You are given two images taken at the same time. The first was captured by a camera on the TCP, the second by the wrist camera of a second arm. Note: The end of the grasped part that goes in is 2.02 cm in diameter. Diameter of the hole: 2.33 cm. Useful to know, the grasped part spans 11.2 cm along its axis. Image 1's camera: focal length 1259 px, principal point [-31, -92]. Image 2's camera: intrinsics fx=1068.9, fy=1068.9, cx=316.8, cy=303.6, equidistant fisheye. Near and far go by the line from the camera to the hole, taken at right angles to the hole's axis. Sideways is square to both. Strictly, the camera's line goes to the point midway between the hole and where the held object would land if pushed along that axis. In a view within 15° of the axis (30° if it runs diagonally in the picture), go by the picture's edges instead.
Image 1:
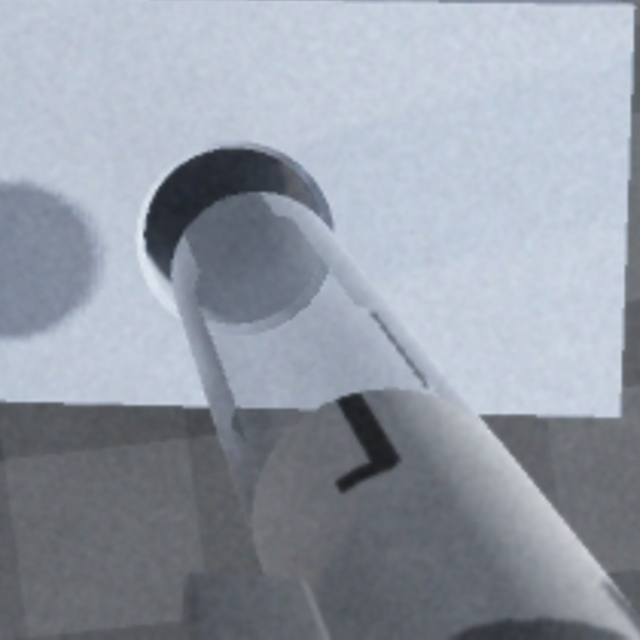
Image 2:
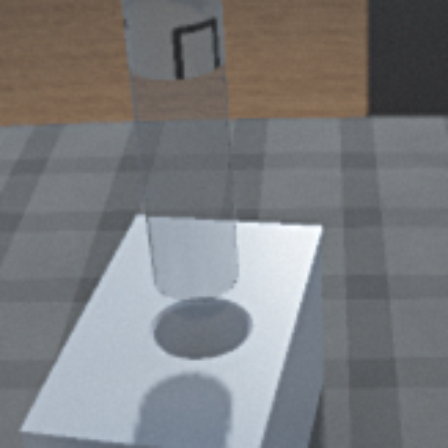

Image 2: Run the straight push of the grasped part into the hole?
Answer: Yes. It's lined up and straight, so guide it straight in.
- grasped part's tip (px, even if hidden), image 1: [256, 274]
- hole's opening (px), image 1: [235, 238]
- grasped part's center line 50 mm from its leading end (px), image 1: [369, 485]
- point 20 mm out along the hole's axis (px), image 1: [266, 292]
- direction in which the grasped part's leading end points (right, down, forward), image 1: [0.05, -0.04, 1.00]
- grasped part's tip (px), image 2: [196, 279]
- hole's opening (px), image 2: [201, 327]
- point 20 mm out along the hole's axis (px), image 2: [194, 257]
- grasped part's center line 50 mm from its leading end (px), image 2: [178, 84]
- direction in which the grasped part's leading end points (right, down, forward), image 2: [0.02, 0.81, 0.59]
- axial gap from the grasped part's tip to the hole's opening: 13.9 mm
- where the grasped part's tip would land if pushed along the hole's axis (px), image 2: [200, 327]
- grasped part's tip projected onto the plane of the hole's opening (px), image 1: [235, 238]
